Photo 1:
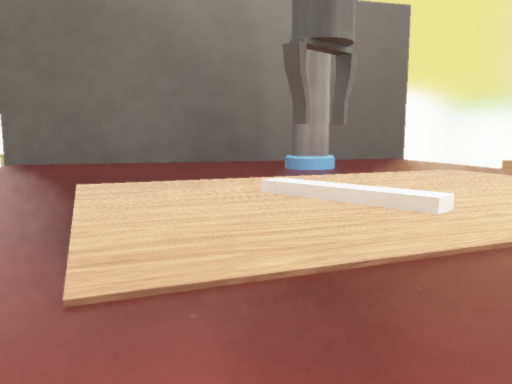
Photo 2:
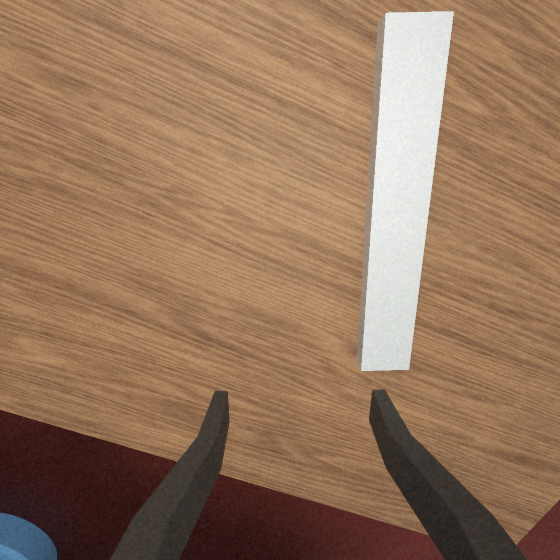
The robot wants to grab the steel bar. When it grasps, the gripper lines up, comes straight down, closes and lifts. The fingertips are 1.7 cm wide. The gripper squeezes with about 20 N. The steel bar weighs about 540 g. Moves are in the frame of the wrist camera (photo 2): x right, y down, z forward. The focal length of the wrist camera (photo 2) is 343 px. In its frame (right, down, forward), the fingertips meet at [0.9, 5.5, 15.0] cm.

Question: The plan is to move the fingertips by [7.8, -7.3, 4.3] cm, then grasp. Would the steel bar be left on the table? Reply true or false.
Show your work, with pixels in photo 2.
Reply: Open fingertips: [379, 248] and [488, 248]
Their height above the table: 0.5 cm
Way in: a finger hits the steel bar at [379, 267].
Answer: true

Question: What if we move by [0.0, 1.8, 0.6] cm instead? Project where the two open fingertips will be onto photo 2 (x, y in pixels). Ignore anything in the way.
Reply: [230, 441] and [366, 439]

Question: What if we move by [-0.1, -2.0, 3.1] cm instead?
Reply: [234, 347] and [352, 346]
